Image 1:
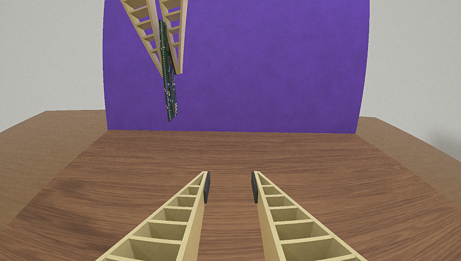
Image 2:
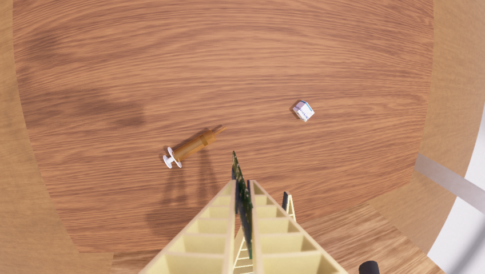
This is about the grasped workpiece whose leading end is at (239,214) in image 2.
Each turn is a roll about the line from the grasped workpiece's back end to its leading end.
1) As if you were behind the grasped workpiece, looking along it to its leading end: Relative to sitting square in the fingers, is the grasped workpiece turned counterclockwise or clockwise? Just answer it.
Counterclockwise

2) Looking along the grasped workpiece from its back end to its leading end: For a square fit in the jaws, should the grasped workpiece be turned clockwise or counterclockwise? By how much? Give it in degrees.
Clockwise, 9°

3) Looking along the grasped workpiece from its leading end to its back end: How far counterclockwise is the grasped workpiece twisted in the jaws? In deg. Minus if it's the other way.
-9
